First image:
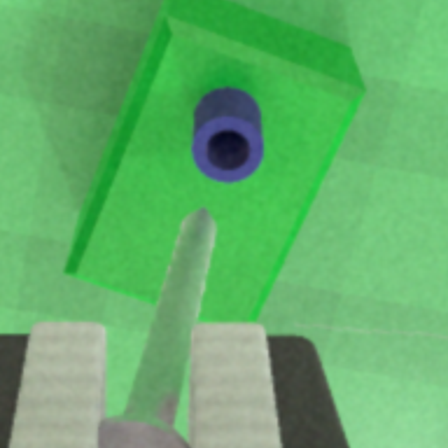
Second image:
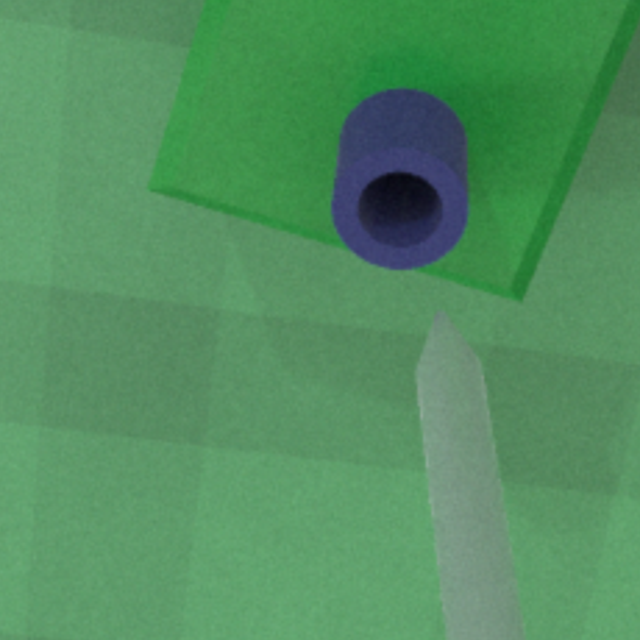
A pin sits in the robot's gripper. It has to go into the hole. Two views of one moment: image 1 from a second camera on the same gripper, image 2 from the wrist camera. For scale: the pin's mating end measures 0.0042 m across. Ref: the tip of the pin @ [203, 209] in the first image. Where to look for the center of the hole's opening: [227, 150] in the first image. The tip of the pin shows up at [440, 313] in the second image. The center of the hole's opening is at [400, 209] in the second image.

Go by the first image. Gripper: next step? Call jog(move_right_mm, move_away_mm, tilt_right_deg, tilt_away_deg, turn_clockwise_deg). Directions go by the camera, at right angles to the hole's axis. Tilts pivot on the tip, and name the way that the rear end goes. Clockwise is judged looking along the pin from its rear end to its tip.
jog(3.0, -0.4, 5, 7, 0)
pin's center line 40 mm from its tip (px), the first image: [159, 380]
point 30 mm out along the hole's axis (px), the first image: [229, 265]
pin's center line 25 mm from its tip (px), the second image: [478, 584]
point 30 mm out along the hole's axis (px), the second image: [388, 436]
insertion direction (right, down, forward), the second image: [-0.09, -0.46, 0.88]
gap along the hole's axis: 16.3 mm
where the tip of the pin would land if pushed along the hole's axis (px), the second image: [441, 203]
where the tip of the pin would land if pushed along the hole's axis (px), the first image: [205, 152]

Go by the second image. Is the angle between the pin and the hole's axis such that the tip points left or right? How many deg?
left, 5°
